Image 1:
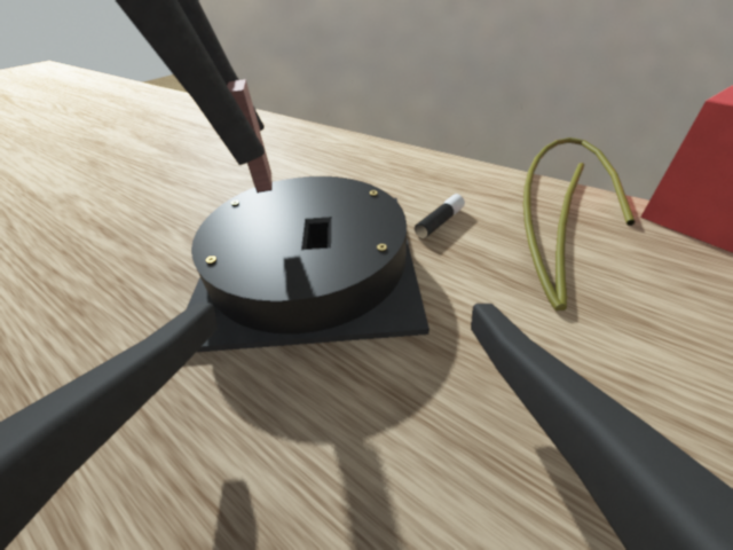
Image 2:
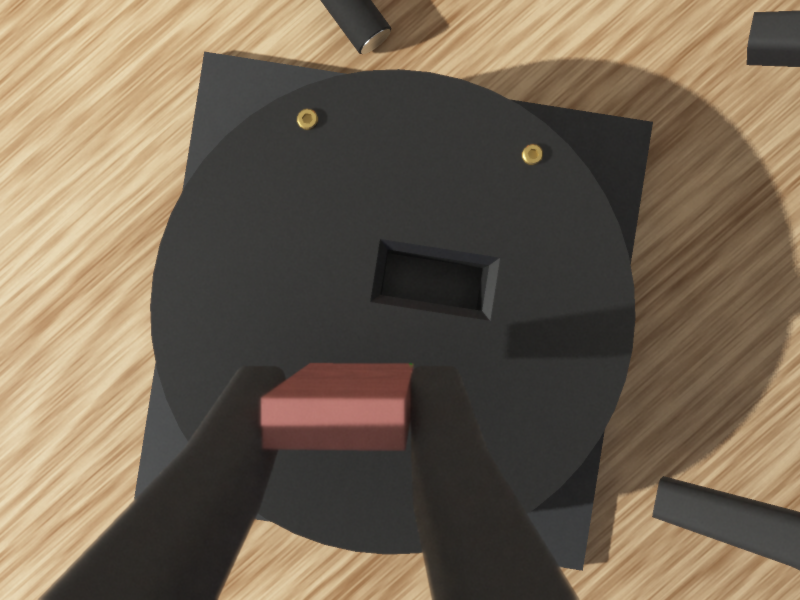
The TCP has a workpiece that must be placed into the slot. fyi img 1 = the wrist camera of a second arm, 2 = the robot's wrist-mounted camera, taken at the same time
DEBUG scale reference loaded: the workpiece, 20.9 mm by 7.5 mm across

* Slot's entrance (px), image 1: (317, 232)
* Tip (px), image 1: (264, 183)
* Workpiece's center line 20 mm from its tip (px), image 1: (252, 142)
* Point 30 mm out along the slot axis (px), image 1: (308, 178)
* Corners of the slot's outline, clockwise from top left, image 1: (308, 220), (328, 218), (327, 245), (305, 247)
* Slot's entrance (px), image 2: (435, 279)
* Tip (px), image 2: (361, 381)
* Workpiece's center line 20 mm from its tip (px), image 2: (350, 397)
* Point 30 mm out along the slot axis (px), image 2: (442, 274)
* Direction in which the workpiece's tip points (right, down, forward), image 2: [0.05, -0.04, 1.00]
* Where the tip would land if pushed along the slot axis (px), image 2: (366, 371)
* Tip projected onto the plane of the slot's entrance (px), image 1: (275, 222)
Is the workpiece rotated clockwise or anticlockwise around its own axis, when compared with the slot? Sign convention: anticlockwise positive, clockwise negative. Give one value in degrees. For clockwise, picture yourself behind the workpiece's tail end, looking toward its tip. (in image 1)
+9
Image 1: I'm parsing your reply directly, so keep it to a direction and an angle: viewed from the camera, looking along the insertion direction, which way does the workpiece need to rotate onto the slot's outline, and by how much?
clockwise 9°
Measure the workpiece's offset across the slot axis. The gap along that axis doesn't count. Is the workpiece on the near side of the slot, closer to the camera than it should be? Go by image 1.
No
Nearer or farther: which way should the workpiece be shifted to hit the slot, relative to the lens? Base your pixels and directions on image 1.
Nearer
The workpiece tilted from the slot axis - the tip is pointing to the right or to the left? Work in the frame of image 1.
Right
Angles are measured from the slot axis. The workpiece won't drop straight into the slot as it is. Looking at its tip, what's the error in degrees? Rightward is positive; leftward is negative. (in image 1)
+2°
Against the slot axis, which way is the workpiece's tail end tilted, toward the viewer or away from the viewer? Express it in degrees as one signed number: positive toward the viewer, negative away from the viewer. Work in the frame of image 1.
-3
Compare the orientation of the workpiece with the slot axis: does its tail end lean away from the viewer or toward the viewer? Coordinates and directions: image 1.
Away
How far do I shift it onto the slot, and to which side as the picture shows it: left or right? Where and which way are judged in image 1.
20.4 mm to the right
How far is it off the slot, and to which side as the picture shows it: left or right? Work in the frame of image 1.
20.4 mm to the left
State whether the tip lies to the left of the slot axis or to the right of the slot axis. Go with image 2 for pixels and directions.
Left
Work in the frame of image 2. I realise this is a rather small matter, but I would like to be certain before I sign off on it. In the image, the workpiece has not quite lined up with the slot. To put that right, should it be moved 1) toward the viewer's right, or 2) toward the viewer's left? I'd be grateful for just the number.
1
